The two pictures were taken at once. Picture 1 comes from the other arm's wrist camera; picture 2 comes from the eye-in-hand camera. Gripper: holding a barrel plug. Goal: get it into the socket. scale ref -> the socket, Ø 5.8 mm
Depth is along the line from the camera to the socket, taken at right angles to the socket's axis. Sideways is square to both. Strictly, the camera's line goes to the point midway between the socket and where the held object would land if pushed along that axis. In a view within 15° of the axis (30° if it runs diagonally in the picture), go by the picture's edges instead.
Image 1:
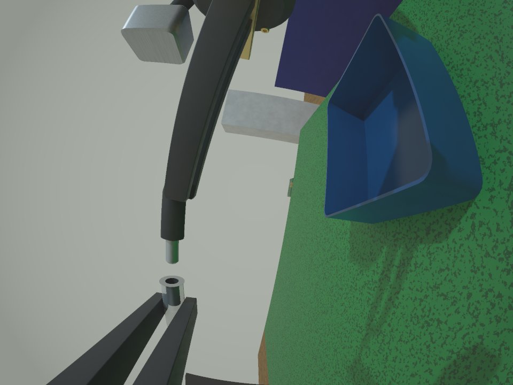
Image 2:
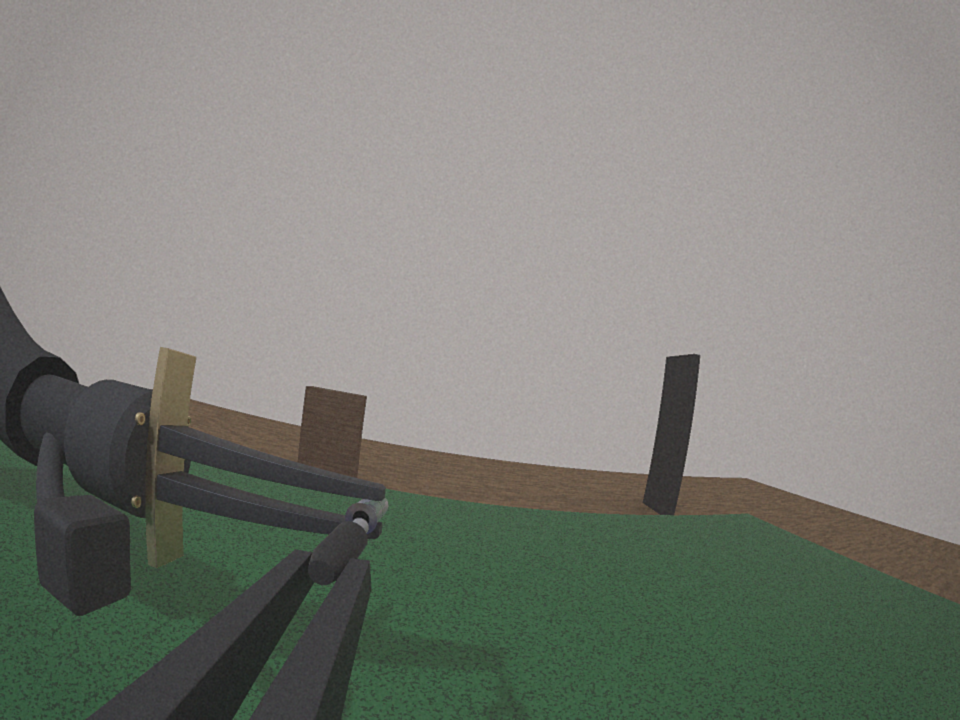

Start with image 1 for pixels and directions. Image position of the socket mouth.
(171, 281)
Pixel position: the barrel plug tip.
(172, 262)
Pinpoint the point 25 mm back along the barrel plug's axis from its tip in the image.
(173, 202)
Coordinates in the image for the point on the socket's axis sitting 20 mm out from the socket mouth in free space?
(169, 235)
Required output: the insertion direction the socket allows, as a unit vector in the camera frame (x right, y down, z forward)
[-0.05, 1.00, 0.03]
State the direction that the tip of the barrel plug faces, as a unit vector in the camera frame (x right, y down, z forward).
[-0.10, 0.99, 0.03]
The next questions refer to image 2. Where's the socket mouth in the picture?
(361, 518)
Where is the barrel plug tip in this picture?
(360, 525)
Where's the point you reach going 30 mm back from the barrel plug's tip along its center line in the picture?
(329, 562)
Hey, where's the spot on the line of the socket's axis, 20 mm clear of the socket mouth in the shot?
(343, 535)
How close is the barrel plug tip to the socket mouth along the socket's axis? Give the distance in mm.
7.9 mm
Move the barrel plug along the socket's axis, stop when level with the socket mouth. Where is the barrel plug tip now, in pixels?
(366, 519)
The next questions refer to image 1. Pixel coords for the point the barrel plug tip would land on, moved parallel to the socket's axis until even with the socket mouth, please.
(173, 279)
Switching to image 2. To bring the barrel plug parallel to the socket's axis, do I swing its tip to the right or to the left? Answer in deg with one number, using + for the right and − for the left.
0
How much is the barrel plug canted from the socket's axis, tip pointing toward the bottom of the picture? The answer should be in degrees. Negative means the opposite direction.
-3
